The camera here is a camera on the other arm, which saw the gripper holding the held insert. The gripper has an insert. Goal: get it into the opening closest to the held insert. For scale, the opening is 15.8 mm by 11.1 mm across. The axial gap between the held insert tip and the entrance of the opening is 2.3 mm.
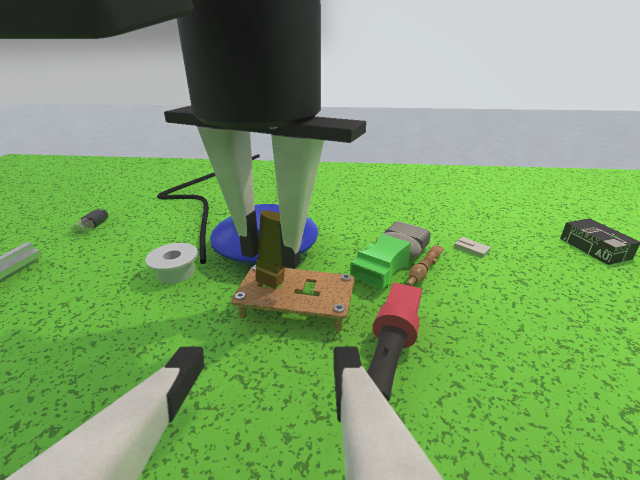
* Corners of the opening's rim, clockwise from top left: (262, 276), (284, 279), (279, 288), (256, 286)
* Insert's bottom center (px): (269, 281)
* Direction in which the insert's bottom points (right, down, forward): [-0.14, 0.86, 0.49]
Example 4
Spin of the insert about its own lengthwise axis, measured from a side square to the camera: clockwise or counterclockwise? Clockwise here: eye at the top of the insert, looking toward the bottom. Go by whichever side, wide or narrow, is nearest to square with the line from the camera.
Clockwise
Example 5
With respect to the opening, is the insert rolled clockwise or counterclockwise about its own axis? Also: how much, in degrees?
14° clockwise
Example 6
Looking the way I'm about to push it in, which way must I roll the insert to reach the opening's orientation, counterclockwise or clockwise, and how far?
Counterclockwise, 14°.
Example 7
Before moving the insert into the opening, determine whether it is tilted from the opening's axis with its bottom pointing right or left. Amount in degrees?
8° left
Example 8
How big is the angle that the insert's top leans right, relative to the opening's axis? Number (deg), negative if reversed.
8
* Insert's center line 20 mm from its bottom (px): (271, 255)
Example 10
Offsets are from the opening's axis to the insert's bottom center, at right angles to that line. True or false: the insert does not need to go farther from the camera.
False
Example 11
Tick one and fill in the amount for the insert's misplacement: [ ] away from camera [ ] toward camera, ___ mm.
Toward camera, 1.8 mm
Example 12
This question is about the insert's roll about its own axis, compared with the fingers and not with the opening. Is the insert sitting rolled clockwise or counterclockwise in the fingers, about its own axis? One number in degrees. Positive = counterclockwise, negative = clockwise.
0
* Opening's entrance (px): (270, 282)
